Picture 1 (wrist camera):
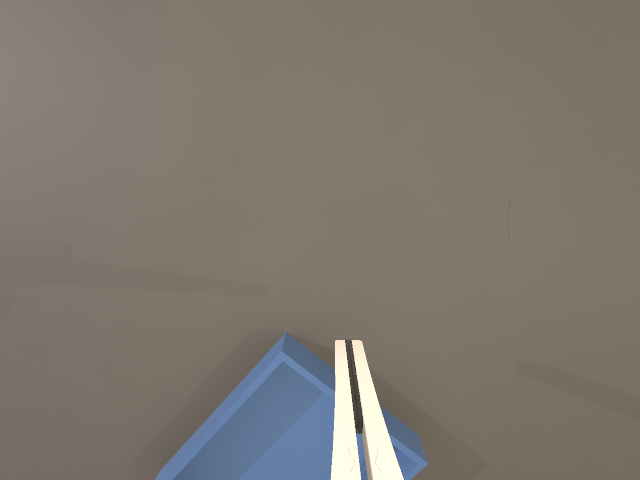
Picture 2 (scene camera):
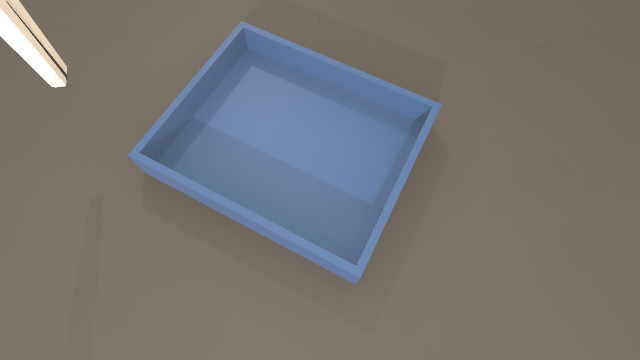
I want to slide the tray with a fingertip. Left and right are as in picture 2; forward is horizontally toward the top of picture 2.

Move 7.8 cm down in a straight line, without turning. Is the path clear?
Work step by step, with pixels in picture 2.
Path of the gripper's tip: [61, 78] to [134, 155]
Height above the table: 4.6 cm to -3.2 cm
After 4.6 cm, a finger hits the table at [114, 130].
Answer: No
